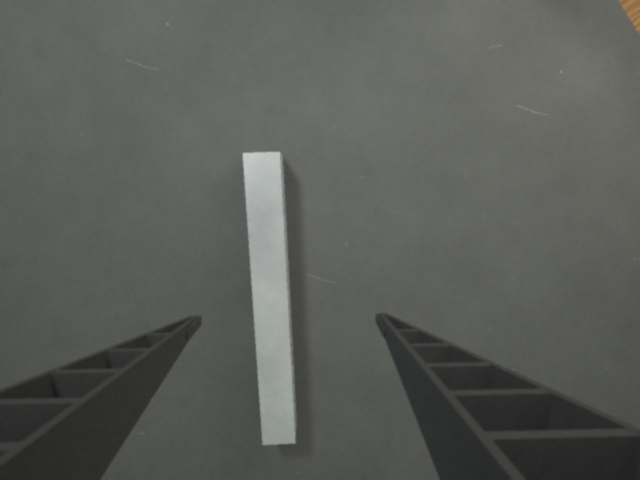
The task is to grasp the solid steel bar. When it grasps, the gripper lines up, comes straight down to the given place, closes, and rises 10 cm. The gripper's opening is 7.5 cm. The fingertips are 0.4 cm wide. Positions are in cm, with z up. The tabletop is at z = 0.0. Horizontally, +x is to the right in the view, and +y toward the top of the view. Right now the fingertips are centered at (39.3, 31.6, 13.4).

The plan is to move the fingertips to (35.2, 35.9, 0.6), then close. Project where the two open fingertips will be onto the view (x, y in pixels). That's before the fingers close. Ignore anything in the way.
(197, 206) and (294, 205)

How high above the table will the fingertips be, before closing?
0.6 cm

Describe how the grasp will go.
It swings in the fingers, since they grip too far from its center of mass.

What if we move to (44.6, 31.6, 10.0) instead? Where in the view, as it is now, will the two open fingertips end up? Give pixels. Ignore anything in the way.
(321, 295) and (462, 293)

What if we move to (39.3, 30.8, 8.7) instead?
(227, 302) and (360, 301)

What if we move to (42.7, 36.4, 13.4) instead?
(280, 208) and (460, 207)

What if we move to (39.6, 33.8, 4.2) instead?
(246, 240) and (355, 239)

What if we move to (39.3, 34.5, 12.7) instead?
(203, 251) and (374, 250)

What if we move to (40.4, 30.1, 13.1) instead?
(230, 349) and (398, 346)

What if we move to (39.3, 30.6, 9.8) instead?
(223, 314) and (362, 312)

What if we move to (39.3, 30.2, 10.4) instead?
(220, 324) and (364, 322)
